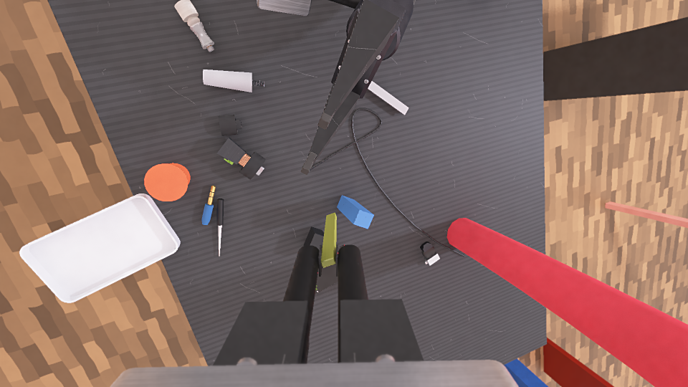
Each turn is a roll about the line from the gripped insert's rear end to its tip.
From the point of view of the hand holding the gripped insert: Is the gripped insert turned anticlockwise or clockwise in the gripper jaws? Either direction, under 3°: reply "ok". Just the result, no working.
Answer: anticlockwise
